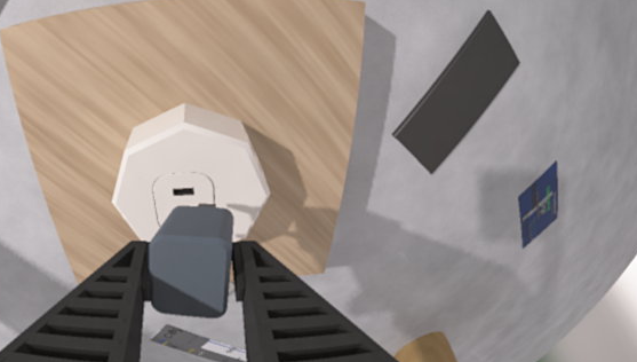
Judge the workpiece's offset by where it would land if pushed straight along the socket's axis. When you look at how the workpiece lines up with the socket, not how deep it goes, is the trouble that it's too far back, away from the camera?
No
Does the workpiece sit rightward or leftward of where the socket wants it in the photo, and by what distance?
Rightward, 8.4 mm
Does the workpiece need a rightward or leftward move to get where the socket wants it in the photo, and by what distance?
Leftward, 8.4 mm
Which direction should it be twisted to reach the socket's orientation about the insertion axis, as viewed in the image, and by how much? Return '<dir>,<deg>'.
counterclockwise,4
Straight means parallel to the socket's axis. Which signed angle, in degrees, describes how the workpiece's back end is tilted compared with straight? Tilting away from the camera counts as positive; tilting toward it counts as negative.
-21°
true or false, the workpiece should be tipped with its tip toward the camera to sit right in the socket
true
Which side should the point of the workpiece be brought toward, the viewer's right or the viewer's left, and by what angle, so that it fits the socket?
The viewer's left, 7°
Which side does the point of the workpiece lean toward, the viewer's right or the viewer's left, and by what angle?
The viewer's right, 7°
